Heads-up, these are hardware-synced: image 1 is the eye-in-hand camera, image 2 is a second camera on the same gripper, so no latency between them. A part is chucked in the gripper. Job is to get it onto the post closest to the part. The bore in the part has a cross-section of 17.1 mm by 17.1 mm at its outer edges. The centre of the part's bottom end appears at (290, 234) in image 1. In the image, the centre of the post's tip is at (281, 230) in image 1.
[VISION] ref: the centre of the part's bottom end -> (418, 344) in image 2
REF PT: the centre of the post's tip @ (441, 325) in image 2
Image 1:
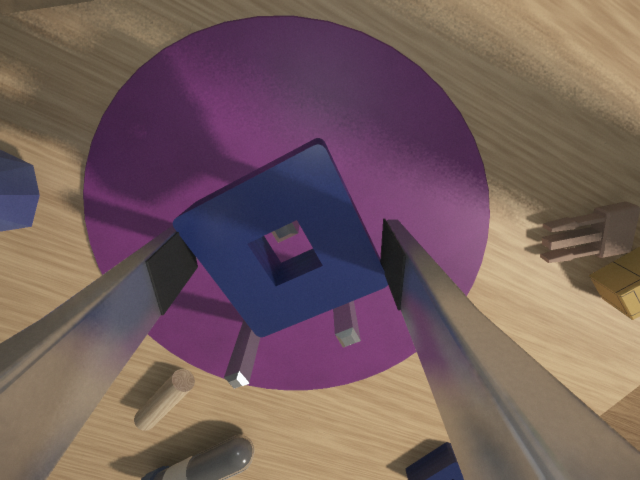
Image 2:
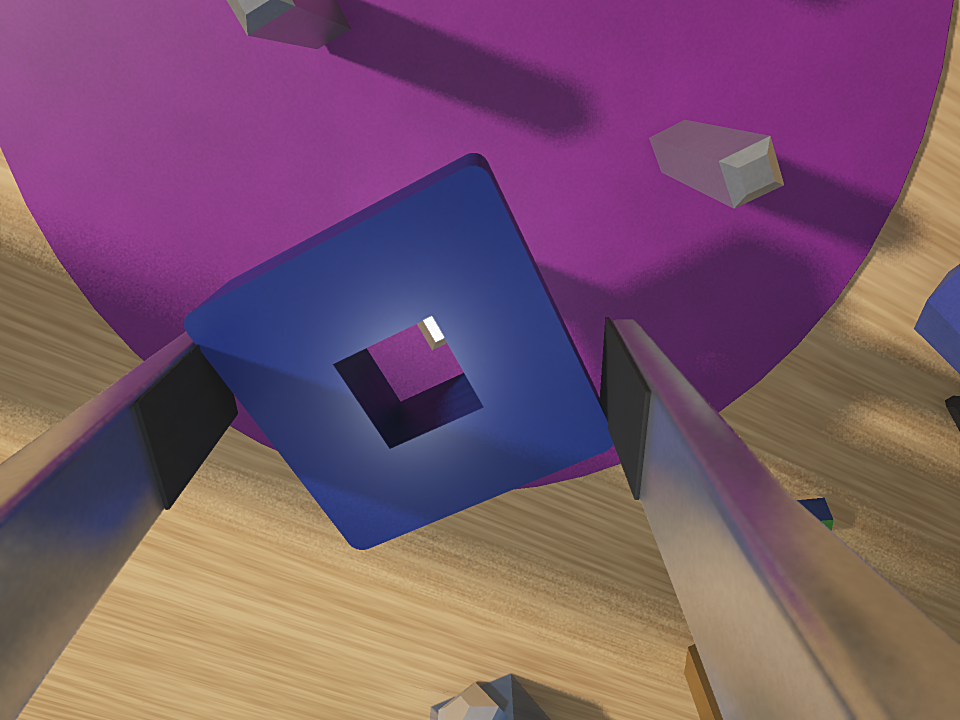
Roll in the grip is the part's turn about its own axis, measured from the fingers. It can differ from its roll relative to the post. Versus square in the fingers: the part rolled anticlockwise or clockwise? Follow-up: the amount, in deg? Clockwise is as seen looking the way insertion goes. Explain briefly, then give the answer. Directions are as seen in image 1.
Across its leading end, its midline runs from (231, 262) to (354, 203)
Square in the fingers, that would run from (220, 235) to (360, 232)
So it's rolled about 25° anticlockwise
=> 25° anticlockwise
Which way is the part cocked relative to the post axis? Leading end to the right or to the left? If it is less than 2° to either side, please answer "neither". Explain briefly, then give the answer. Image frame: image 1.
Leading end at (290, 234)
10 mm back along its center line: (287, 246)
If it were straight, that would be at (287, 246)
The difference has a component of 0.1 px to the left
At about 3.09 px/mm, that's 0.1 / 3.09 = 0.0 mm
Its tail end leans asin(0.0 / 10) = 0° that way
=> neither
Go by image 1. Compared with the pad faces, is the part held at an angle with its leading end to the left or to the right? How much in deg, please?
0°
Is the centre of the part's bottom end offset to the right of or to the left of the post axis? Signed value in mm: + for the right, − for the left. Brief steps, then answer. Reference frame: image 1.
Leading end at (290, 234), post at (281, 230)
Gap along the axis ≈ 6.2 mm
Pushed straight on, it lands at (291, 227)
Its miss has a component of 8.8 px to the right
Scale that way ≈ 2.69 px/mm
Offset = 8.8 / 2.69 = 3.3 mm
=> 3.3
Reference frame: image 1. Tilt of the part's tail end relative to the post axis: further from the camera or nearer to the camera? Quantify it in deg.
0°
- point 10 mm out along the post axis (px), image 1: (278, 242)
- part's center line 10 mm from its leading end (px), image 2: (413, 369)
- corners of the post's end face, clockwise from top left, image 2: (423, 319), (446, 308), (459, 330), (435, 341)
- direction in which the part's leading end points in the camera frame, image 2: [-0.01, -0.42, 0.91]
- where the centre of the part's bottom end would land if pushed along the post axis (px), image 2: (421, 331)
